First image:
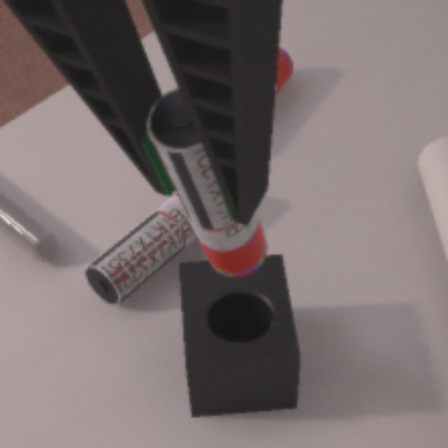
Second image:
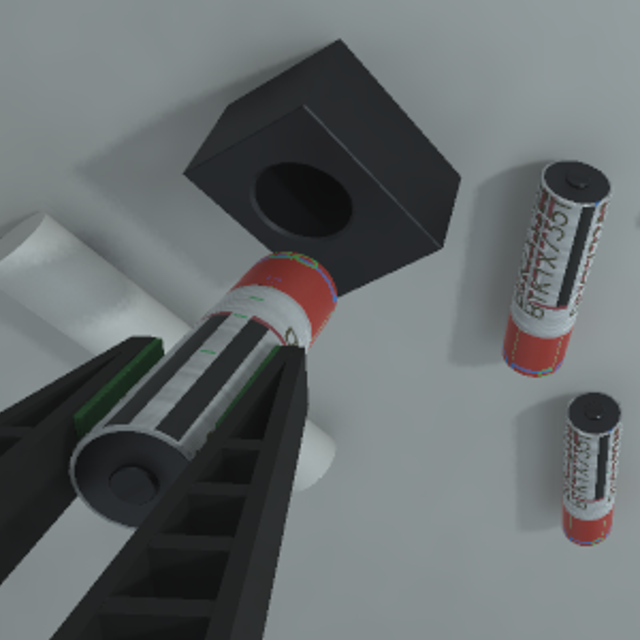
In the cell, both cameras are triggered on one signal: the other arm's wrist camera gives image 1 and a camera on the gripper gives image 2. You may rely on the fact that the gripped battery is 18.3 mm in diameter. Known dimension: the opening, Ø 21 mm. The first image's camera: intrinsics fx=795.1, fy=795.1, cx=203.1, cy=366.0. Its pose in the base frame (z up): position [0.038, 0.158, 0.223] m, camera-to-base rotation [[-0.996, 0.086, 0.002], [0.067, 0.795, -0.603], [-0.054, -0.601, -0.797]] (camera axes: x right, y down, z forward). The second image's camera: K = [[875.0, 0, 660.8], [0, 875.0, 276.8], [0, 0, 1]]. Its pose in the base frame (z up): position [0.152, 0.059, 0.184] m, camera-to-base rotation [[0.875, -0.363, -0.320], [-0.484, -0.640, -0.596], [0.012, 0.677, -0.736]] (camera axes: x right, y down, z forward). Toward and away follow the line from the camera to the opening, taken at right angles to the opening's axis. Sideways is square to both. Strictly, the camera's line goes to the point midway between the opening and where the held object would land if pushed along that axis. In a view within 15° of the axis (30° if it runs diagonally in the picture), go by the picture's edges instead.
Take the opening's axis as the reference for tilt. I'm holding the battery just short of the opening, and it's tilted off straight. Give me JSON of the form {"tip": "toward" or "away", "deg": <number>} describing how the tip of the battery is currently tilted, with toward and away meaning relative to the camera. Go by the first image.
{"tip": "away", "deg": 17}
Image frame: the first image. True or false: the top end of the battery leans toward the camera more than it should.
True
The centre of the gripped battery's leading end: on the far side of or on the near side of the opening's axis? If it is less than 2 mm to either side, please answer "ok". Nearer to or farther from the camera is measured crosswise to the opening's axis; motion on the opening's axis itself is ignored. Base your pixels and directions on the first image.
Far side
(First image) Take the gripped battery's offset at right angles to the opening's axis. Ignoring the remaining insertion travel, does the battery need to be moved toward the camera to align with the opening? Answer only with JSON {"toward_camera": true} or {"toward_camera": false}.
{"toward_camera": true}
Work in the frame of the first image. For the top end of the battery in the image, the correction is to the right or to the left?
right
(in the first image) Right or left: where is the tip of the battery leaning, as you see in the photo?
right
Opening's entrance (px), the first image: [240, 315]
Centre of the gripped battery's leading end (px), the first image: [237, 250]
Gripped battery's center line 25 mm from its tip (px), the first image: [220, 208]
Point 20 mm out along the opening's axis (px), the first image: [239, 271]
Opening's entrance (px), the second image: [302, 203]
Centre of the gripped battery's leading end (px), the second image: [292, 291]
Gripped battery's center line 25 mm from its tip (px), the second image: [246, 348]
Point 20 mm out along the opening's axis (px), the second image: [274, 263]
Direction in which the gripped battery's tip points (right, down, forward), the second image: [-0.05, -0.39, 0.92]
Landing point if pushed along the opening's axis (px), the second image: [322, 223]
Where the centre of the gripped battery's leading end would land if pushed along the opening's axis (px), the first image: [239, 300]
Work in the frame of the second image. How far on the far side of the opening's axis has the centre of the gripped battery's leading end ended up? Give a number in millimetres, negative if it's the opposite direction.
3.4
